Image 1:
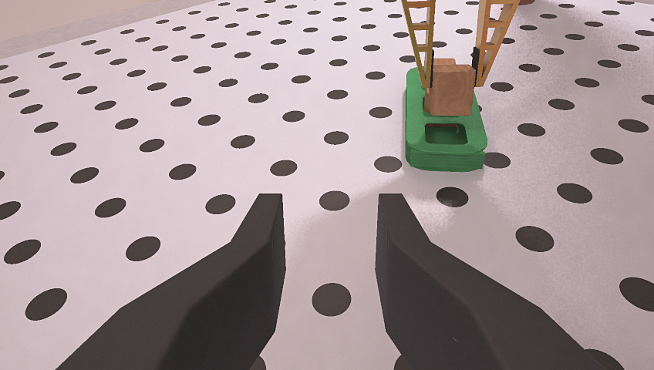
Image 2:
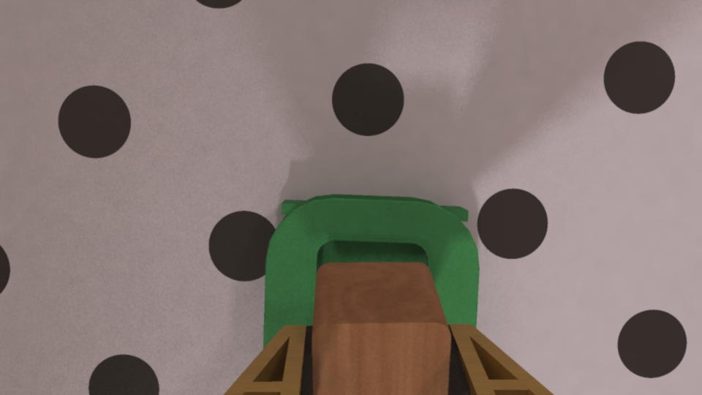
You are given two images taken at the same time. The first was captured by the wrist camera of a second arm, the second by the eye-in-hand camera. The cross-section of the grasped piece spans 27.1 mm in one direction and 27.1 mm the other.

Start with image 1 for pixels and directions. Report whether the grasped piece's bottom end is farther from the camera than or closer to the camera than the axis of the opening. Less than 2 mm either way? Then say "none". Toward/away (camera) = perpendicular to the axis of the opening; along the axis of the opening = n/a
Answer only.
none
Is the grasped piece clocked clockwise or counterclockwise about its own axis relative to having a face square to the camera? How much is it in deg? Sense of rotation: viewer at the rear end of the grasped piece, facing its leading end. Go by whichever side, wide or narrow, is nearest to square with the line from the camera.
9.0° counterclockwise
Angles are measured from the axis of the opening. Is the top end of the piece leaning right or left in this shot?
Left.
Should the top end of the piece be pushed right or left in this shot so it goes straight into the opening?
Right.
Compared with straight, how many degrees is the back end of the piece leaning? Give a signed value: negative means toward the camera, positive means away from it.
+13.1°
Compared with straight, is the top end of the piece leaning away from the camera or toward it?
Away
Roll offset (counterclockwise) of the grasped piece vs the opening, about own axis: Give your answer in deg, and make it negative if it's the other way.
+2.3
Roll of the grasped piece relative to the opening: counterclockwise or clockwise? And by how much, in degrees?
2.3° counterclockwise
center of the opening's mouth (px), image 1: [445, 132]
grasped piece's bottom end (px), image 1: [448, 110]
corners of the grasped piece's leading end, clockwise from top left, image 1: [427, 105], [465, 105], [472, 115], [431, 115]
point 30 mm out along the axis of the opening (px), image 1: [450, 95]
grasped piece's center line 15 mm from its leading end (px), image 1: [450, 89]
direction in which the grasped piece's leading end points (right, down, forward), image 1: [0.04, 0.91, 0.42]
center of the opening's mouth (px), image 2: [371, 297]
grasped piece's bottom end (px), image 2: [373, 314]
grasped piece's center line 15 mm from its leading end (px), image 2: [376, 346]
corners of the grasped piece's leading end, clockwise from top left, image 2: [316, 262], [431, 261], [427, 363], [317, 363]
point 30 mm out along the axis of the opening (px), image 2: [377, 327]
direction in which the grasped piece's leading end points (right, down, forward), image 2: [-0.02, -0.30, 0.95]
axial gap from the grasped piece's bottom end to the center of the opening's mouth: 18 mm
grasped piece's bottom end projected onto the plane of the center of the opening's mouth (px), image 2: [369, 297]
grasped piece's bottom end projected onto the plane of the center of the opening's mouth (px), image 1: [446, 132]
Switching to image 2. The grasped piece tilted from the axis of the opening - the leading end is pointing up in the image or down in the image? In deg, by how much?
13.4° up
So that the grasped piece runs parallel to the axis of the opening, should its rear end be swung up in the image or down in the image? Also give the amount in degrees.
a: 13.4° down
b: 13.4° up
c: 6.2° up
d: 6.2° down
b
